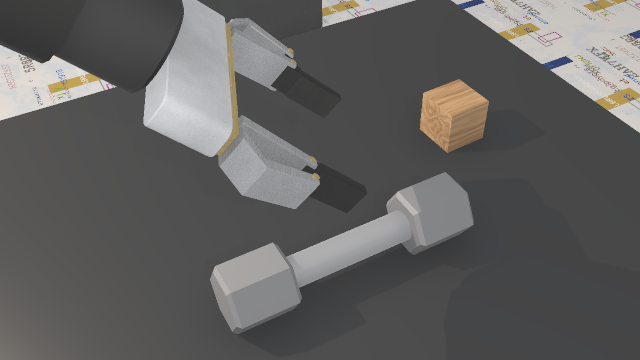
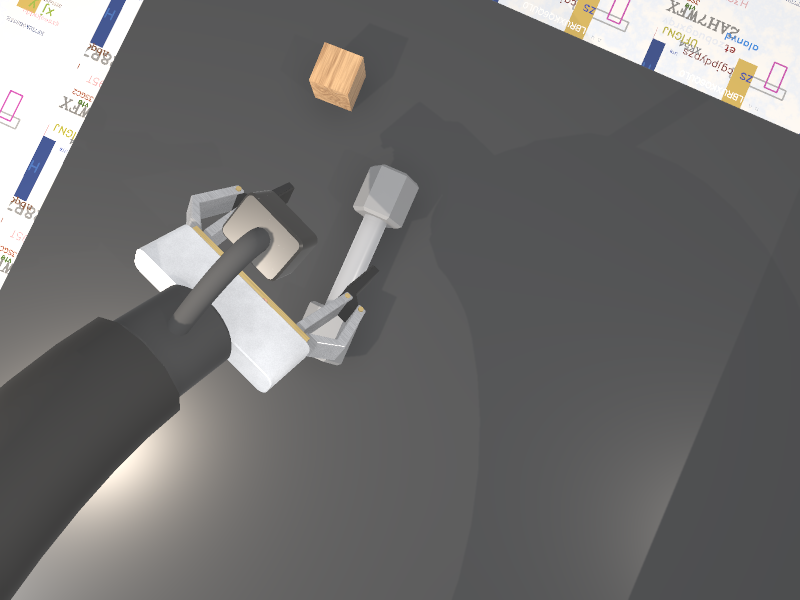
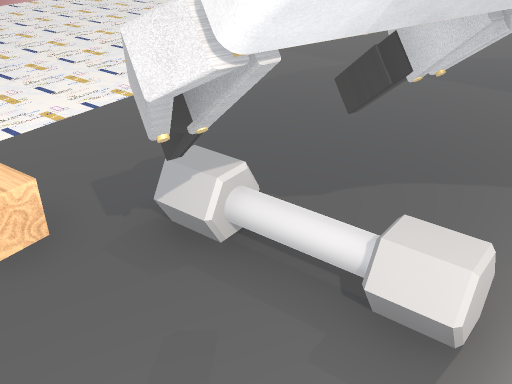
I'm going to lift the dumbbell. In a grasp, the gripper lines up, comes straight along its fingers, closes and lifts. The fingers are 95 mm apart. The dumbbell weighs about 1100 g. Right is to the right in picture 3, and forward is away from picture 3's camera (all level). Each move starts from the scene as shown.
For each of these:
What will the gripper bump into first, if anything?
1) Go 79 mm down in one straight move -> The dumbbell
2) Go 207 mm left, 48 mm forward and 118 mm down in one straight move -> The dumbbell
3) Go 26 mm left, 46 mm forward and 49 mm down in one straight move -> Nothing
